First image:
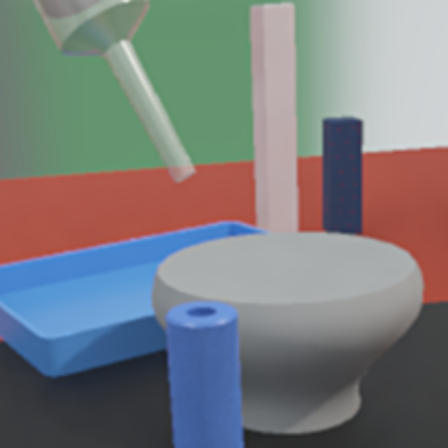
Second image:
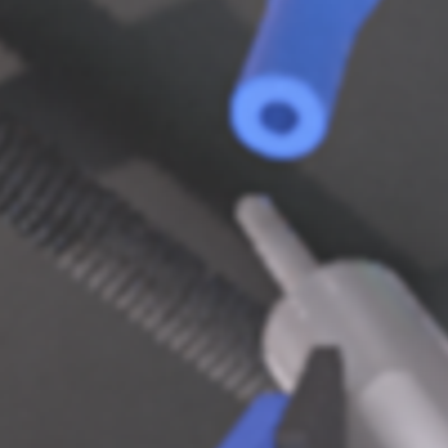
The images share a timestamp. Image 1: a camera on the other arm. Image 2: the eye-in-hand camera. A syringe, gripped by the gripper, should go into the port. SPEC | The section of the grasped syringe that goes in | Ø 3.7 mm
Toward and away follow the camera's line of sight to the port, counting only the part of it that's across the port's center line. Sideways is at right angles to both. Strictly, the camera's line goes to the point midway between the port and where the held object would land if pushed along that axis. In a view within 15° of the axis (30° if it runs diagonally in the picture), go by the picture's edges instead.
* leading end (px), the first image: (185, 177)
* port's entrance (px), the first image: (201, 311)
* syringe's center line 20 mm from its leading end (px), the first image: (111, 38)
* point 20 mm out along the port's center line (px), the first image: (193, 165)
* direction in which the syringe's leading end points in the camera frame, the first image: [0.47, 0.88, 0.04]
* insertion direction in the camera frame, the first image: [0.06, 0.94, 0.33]
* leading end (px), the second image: (252, 209)
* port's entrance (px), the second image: (279, 118)
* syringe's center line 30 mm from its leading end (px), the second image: (376, 381)
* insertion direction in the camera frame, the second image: [0.00, -0.54, 0.84]
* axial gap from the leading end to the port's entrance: 1.9 cm
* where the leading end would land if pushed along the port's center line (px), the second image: (285, 110)
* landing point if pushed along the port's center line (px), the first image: (192, 313)
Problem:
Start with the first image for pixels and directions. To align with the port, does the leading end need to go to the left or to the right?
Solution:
right
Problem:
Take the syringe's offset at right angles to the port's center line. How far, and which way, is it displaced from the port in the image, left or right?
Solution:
1 mm left
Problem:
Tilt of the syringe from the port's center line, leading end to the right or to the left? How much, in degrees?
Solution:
right, 25 degrees
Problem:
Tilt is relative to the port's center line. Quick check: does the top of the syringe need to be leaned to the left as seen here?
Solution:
No.
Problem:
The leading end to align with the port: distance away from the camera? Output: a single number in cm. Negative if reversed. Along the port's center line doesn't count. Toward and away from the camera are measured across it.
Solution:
0.0
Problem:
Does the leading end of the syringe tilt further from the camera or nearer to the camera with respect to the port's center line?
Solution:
nearer
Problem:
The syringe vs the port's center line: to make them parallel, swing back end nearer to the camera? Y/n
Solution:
yes
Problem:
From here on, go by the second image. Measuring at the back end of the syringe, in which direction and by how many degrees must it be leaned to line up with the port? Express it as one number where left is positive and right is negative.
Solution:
+27°
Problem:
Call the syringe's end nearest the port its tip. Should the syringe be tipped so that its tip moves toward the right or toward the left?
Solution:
Its tip should move toward the right.
